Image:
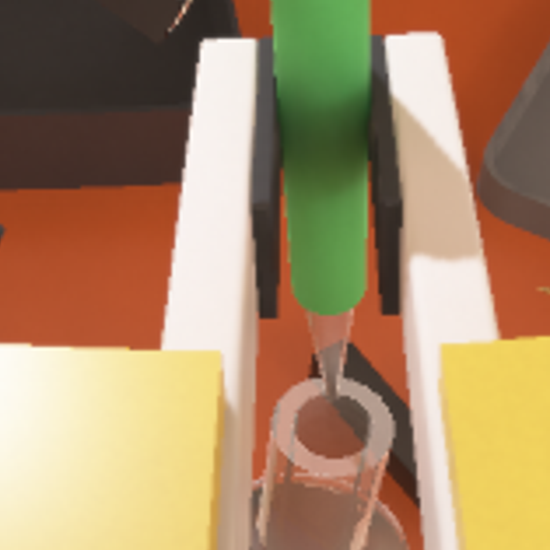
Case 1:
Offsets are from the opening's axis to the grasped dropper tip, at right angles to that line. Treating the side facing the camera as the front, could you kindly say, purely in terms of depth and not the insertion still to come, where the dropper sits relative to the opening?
Behind it
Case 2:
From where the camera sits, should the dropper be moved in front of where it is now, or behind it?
in front
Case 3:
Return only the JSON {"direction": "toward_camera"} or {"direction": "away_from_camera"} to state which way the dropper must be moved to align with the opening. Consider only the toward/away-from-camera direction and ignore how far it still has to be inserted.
{"direction": "toward_camera"}
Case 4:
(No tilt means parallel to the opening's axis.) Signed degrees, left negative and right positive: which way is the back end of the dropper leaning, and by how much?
-5°
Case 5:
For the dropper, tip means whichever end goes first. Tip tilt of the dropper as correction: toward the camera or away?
As correction, the tip should be tilted 9° toward the camera.
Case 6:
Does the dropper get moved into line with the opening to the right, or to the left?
right
